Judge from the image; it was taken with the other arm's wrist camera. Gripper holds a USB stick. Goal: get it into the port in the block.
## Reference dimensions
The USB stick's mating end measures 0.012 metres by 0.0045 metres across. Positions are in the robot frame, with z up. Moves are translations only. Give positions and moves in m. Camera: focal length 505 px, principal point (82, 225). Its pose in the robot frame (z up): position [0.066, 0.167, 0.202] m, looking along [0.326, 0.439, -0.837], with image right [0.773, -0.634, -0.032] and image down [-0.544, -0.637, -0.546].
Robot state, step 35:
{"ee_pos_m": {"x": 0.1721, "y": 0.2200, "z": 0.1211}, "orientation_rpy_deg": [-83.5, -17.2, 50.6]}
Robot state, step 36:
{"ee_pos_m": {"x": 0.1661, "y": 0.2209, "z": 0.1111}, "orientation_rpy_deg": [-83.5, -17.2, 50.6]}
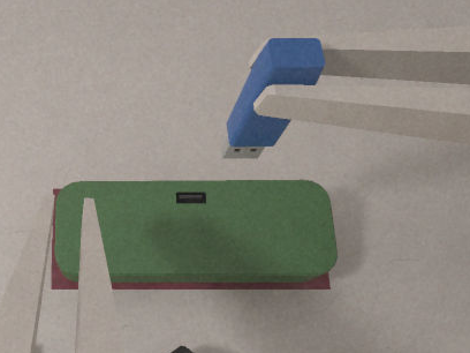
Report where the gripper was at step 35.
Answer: {"x": 0.1721, "y": 0.2200, "z": 0.1211}
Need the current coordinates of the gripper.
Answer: {"x": 0.1661, "y": 0.2209, "z": 0.1111}
